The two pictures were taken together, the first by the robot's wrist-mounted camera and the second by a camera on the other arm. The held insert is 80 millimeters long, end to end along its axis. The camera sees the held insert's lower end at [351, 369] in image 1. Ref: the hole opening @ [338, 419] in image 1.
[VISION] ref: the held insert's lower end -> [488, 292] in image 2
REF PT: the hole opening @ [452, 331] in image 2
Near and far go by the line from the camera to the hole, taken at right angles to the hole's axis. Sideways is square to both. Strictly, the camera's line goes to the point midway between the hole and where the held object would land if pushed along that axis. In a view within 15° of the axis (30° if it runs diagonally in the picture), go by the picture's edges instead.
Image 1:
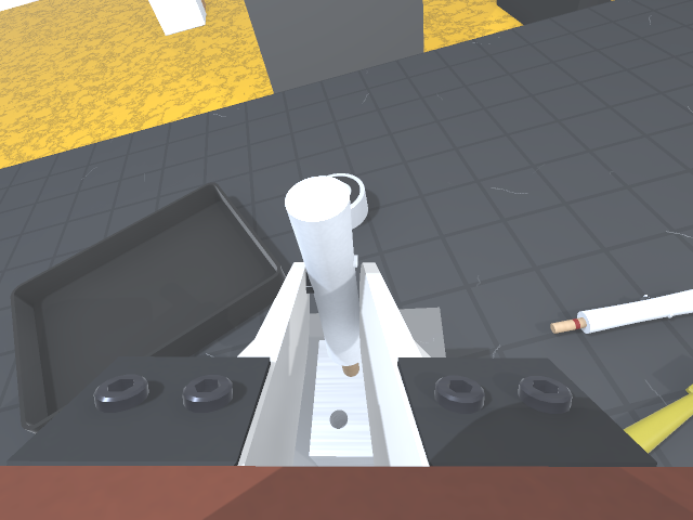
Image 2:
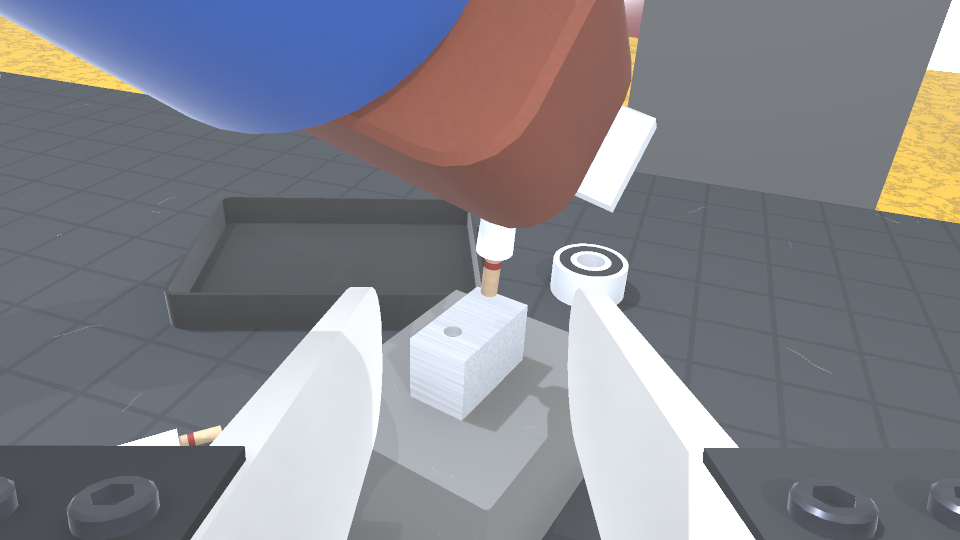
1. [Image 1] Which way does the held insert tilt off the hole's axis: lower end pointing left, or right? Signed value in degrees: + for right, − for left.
-4

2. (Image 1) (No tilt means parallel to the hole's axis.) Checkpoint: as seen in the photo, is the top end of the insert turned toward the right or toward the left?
right

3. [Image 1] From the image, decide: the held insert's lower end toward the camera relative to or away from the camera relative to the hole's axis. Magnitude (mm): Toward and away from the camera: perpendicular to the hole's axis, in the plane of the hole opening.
away, 9.1 mm

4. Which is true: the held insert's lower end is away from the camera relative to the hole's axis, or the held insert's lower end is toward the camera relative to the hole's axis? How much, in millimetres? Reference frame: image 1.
away, 9.1 mm

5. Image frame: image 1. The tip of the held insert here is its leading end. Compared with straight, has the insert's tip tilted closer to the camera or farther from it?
Farther from the camera.

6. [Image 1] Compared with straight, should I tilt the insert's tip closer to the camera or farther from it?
Closer to the camera.

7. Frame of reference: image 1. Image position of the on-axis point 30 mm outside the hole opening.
[320, 386]

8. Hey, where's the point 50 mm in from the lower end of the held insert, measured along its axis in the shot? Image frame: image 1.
[334, 286]

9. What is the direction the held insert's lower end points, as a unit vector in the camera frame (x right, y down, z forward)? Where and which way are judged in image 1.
[0.11, 0.63, 0.77]

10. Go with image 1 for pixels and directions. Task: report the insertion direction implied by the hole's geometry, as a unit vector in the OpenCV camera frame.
[0.18, 0.63, 0.76]

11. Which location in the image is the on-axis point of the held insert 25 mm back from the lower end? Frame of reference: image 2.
[497, 229]

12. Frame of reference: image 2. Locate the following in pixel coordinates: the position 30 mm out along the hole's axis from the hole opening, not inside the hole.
[455, 254]

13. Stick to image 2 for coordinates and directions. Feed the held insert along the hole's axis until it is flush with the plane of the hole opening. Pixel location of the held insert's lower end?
[486, 320]

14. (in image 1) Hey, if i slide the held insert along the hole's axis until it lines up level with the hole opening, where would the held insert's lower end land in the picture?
[356, 382]
